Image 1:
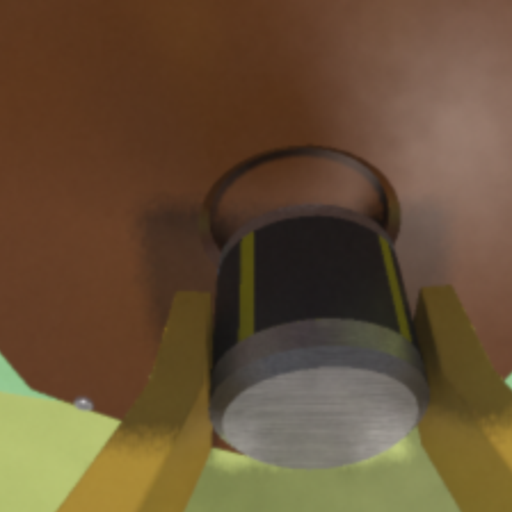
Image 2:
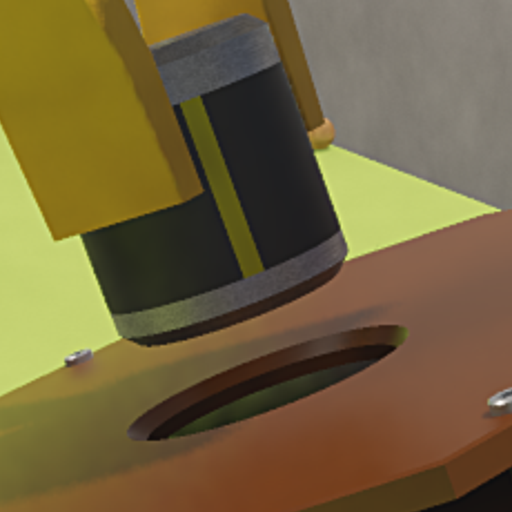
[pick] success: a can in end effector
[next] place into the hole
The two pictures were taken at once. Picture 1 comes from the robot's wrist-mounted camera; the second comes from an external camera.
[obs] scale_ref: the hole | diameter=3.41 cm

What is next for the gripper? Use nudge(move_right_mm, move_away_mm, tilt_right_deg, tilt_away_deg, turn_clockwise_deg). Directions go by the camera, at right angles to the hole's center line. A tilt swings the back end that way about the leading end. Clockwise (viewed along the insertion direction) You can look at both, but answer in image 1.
nudge(-0.6, 0.2, 0, 0, 0)
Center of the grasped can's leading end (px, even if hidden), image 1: (307, 264)
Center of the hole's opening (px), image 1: (300, 228)
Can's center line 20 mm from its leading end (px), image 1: (314, 351)
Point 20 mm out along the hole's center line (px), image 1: (306, 305)
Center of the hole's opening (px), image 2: (267, 381)
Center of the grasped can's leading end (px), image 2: (238, 306)
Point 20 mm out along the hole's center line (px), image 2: (212, 233)
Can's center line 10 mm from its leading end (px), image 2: (211, 231)
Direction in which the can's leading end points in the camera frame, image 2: [0.34, 0.92, 0.18]
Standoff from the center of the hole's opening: 10.3 mm
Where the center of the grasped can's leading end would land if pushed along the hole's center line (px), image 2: (267, 382)
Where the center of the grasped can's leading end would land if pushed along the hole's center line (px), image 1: (303, 227)
